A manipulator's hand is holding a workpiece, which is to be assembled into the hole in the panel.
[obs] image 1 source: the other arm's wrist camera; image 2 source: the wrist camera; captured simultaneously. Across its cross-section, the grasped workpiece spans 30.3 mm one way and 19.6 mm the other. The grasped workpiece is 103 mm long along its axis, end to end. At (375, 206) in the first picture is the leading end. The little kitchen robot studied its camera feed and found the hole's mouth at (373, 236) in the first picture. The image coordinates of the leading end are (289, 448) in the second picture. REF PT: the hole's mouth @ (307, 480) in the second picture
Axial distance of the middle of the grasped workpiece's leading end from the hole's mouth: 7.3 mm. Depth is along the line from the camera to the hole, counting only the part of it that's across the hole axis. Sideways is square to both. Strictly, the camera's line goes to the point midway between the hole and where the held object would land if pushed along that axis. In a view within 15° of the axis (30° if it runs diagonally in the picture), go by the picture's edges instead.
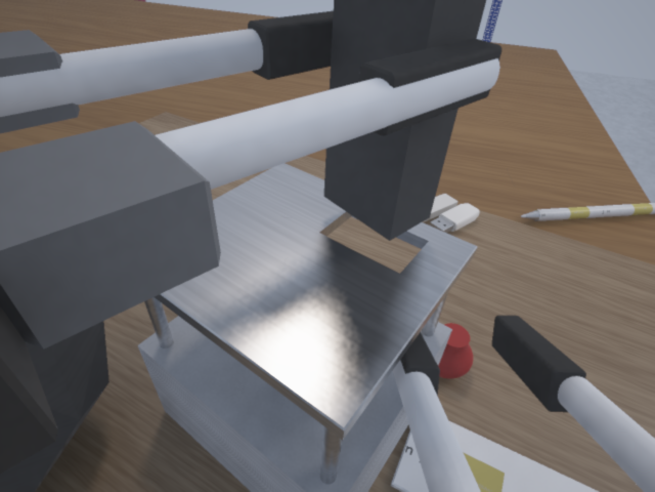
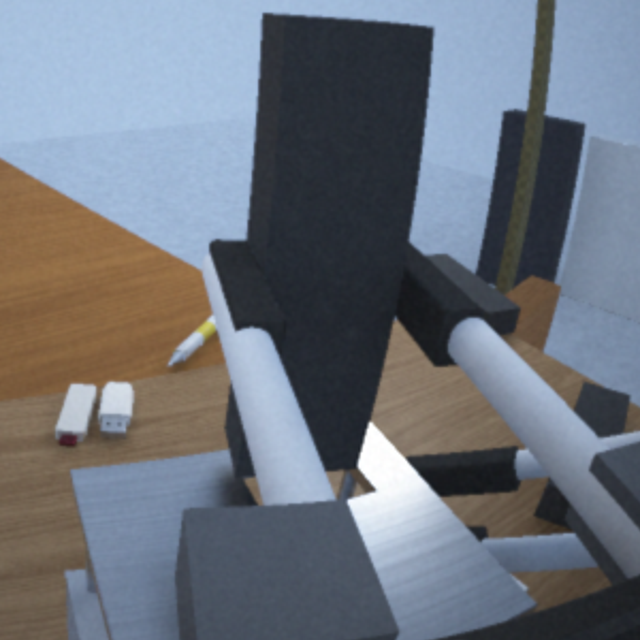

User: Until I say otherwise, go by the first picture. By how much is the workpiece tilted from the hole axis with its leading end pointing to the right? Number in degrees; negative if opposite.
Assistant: 0
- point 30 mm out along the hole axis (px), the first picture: (386, 154)
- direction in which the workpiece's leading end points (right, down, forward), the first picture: [-0.05, 0.76, 0.64]
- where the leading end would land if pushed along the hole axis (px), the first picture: (372, 224)
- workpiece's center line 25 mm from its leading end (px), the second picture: (305, 366)
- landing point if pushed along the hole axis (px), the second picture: (284, 470)
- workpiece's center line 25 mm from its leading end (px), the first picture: (386, 136)
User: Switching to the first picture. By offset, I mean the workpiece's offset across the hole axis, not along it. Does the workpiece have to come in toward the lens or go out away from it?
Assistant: in
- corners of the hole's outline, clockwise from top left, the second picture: (237, 468), (341, 446), (378, 491), (267, 520)
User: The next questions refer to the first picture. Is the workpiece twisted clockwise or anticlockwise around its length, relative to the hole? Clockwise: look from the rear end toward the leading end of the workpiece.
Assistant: clockwise
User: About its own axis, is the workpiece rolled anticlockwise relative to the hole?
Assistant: no
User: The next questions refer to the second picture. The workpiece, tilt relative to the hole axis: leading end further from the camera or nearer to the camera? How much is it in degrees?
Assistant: 0°
